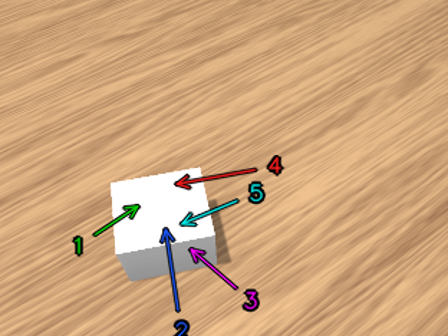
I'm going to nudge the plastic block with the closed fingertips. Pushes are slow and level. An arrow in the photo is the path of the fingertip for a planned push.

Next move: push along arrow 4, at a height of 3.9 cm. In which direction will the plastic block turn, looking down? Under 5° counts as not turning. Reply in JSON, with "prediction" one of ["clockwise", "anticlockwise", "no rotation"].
{"prediction": "anticlockwise"}
